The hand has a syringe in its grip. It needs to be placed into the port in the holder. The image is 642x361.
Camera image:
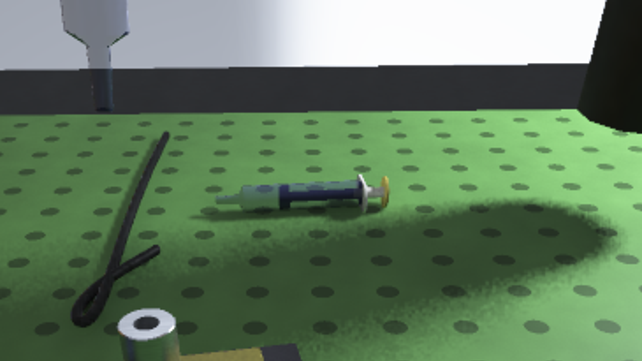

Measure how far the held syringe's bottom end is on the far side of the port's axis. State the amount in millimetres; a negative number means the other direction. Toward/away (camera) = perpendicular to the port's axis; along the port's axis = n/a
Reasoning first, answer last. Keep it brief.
Tip at (104, 109), port at (146, 323)
Gap along the axis ≈ 65.8 mm
Pushed straight in, it lands at (142, 326)
Its miss has a component of 3.1 px toward the camera
Scale that way ≈ 1.62 px/mm
Offset = 3.1 / 1.62 = 1.9 mm
Answer: -1.9
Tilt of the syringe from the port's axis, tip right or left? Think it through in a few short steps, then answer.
Tip at (104, 109)
20 mm back along its center line: (95, 18)
If it were straight, that would be at (88, 19)
The difference has a component of 7.5 px right
At about 4.21 px/mm, that's 7.5 / 4.21 = 1.8 mm
Its top leans asin(1.8 / 20) = 5° that way, so its tip points left
Answer: Left
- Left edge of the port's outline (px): (132, 325)
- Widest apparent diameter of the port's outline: 27 px
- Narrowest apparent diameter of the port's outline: 14 px
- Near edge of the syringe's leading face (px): (104, 112)
